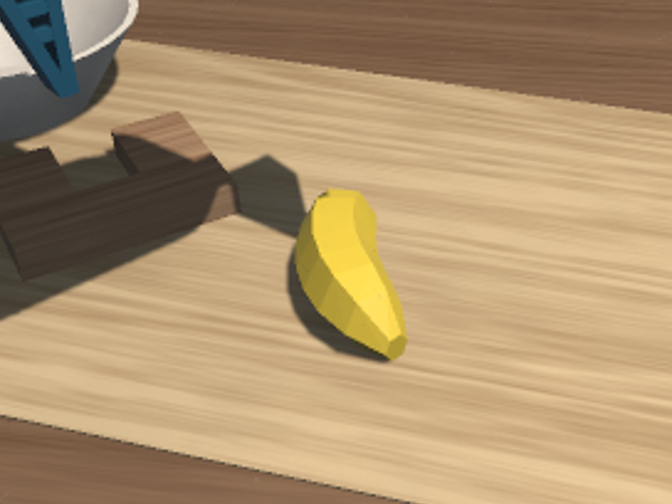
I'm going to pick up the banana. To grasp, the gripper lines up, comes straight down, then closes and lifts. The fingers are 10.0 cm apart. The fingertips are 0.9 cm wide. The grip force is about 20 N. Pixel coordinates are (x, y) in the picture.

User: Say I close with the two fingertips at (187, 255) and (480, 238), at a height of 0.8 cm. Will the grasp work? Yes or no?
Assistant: Yes
